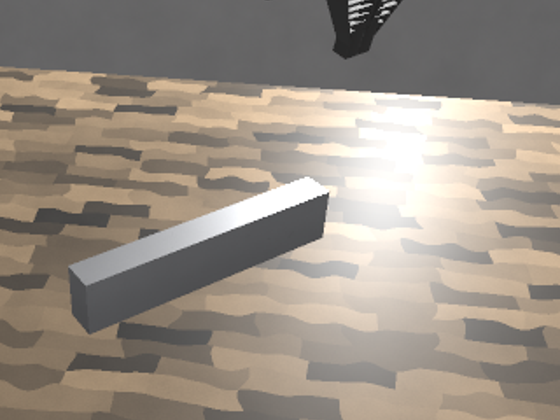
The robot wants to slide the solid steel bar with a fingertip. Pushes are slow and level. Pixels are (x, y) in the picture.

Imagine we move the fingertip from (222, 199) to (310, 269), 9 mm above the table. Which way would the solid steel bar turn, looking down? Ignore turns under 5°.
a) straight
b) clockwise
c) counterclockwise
b
